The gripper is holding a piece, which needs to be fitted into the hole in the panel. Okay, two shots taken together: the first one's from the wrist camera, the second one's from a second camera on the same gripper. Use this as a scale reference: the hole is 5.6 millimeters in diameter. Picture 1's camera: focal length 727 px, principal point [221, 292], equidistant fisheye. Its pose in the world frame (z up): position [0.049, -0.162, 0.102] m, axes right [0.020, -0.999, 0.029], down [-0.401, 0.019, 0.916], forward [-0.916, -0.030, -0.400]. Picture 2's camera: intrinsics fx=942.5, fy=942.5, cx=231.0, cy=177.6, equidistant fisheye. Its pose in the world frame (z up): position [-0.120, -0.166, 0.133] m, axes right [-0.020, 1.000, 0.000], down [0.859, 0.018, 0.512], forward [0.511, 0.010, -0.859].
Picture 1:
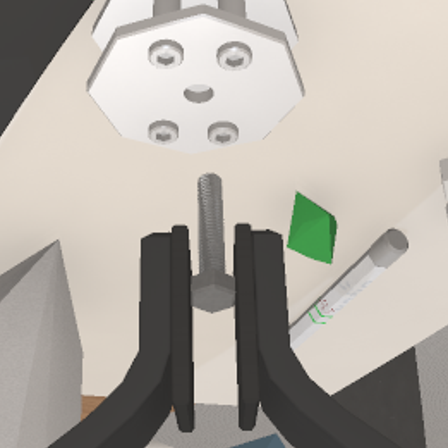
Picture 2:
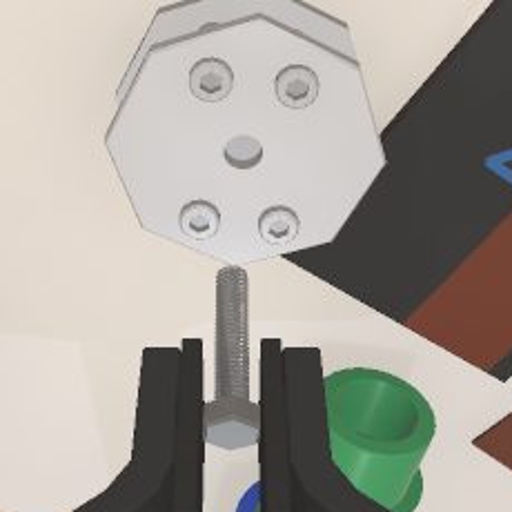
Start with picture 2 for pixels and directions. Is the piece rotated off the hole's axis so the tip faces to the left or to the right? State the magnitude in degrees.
0°

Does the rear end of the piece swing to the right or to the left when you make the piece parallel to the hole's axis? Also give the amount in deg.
0°

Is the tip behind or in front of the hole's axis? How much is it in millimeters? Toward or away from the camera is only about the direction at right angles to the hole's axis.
Behind, 5 mm

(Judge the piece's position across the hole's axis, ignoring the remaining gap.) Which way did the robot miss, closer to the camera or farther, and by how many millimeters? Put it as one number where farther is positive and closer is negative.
+5 mm

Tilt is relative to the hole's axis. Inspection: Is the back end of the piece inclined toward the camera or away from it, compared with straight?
The back end is inclined 11° away from the camera.
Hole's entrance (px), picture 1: [198, 93]
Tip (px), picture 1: [209, 180]
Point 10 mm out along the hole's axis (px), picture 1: [199, 137]
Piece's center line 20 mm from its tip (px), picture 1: [212, 281]
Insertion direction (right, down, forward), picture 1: [-0.03, -0.92, 0.40]
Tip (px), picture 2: [232, 275]
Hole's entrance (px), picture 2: [243, 152]
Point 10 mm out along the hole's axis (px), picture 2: [244, 189]
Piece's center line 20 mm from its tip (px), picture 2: [231, 409]
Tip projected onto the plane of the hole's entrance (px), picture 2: [231, 182]
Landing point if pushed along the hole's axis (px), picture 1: [207, 75]

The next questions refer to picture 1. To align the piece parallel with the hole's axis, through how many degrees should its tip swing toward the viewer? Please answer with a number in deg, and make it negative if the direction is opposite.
11

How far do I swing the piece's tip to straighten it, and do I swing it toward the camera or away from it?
11°, toward the camera
